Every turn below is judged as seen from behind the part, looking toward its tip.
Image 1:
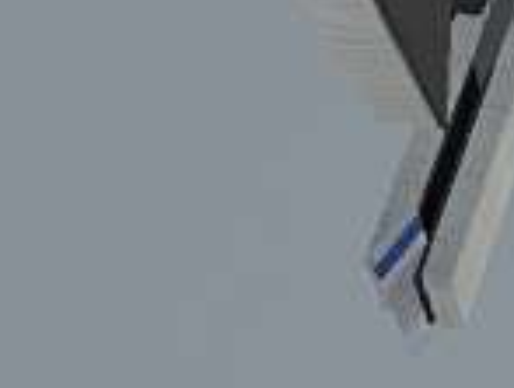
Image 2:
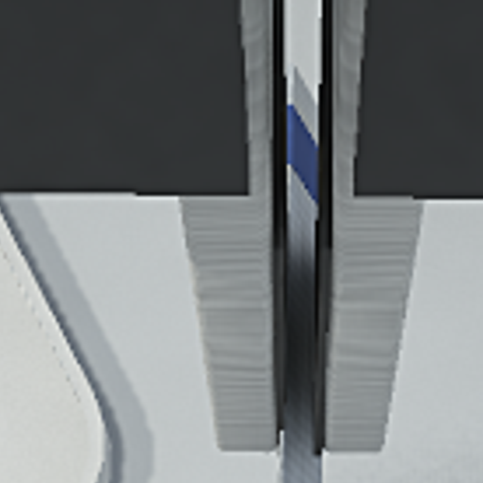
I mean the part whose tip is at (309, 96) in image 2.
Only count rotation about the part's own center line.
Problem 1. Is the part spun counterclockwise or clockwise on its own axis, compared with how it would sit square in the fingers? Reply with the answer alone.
counterclockwise
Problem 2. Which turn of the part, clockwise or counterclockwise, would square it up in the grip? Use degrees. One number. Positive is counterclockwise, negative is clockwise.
-18.4
